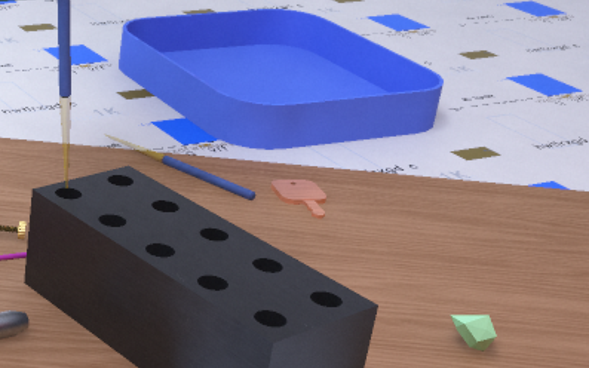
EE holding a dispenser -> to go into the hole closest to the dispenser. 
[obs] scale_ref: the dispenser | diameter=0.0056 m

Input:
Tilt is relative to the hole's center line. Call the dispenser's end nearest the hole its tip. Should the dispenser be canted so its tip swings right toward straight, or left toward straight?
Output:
Left

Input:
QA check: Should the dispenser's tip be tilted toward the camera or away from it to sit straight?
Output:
The tip should be tilted 3° toward the camera.

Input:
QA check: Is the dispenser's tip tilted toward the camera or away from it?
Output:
The tip is tilted 3° away from the camera.

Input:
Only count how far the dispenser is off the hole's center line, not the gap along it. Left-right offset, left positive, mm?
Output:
1.1 mm
